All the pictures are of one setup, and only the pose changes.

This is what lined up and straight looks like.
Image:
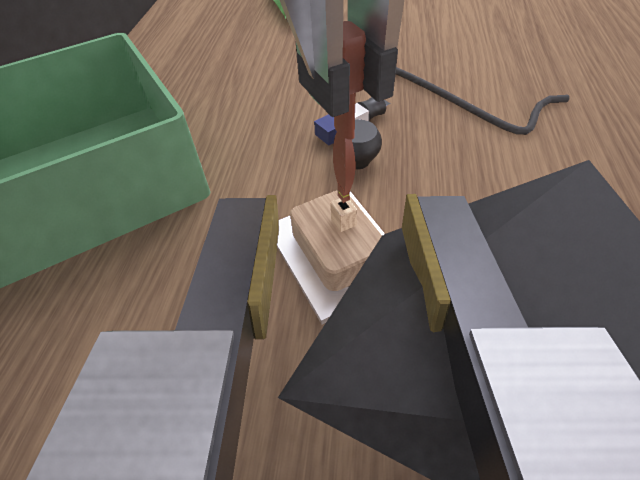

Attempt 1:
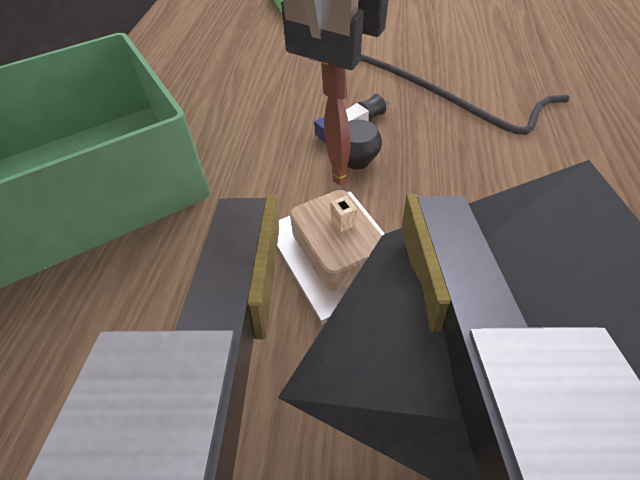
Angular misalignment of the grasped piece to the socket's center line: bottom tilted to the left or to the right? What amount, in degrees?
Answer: right, 3°
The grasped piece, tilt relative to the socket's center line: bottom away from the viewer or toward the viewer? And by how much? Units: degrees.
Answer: toward, 14°
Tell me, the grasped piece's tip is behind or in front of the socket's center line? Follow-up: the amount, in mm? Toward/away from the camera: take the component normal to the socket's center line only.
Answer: in front, 2.7 mm
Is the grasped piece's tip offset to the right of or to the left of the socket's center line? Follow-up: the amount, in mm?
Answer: left, 1.6 mm
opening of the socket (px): (343, 205)
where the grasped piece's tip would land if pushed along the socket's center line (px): (339, 209)
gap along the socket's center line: 16.0 mm
